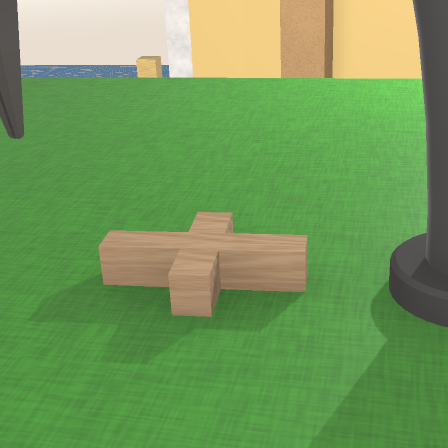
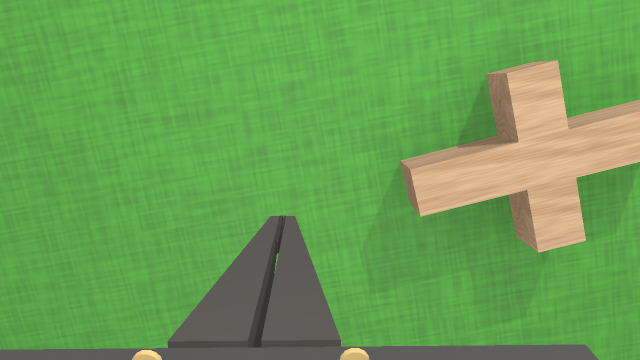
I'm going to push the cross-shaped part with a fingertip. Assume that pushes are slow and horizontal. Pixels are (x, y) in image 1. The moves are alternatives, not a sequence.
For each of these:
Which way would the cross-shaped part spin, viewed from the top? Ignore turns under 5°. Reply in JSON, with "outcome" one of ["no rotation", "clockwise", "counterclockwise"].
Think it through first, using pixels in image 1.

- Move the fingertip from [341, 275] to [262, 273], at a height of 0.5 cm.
Center of mass: [204, 260]
The line of the push goes through the center of mass.
That leaves almost no lever to turn it.
Answer: {"outcome": "no rotation"}

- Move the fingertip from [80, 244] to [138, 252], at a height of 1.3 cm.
Center of mass: [204, 260]
The line of the push goes through the center of mass.
That leaves almost no lever to turn it.
Answer: {"outcome": "no rotation"}
